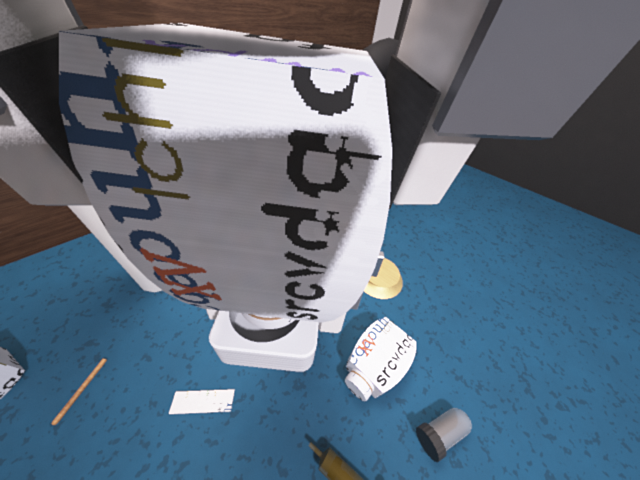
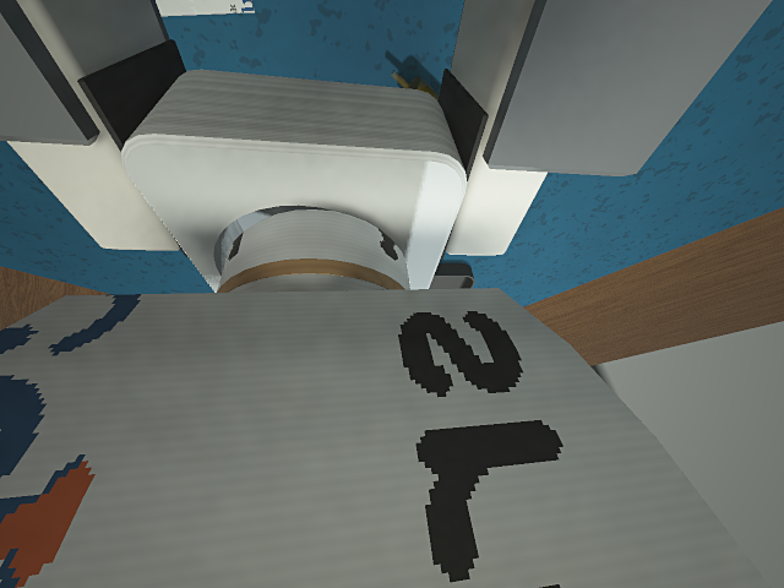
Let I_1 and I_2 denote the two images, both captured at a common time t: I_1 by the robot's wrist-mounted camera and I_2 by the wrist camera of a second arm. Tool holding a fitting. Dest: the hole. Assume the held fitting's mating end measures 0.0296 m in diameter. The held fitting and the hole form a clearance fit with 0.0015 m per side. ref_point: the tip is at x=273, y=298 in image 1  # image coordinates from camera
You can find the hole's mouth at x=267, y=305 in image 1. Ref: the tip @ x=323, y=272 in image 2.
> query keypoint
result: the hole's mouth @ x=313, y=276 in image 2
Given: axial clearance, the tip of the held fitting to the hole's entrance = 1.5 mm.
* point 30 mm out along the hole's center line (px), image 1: x=261, y=262
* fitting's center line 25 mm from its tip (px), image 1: x=271, y=263
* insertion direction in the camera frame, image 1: [-0.09, 0.70, 0.71]
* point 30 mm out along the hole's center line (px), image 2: x=296, y=460
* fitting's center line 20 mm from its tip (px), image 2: x=318, y=387
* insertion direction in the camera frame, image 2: [-0.08, -0.84, 0.54]
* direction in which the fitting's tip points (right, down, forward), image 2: [-0.09, -0.84, 0.53]
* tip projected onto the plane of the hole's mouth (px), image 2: x=324, y=266
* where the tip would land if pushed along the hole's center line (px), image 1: x=273, y=300
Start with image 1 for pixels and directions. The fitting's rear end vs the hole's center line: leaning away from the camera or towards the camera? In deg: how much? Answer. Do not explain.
1° towards
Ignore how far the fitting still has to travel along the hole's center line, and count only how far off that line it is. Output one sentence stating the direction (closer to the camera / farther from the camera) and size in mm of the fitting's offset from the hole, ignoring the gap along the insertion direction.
The fitting is 2 mm farther from the camera.
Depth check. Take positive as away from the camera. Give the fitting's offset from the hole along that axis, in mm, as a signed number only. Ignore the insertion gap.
+2
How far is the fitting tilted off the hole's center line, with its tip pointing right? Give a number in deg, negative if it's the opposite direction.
-1
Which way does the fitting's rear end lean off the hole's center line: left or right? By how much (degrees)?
1° right
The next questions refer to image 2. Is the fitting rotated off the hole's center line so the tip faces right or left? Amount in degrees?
1° left
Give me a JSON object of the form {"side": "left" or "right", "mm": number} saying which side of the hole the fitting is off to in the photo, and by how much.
{"side": "right", "mm": 2}
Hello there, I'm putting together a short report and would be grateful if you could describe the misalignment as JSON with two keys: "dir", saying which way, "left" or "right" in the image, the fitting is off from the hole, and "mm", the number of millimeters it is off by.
{"dir": "right", "mm": 2}
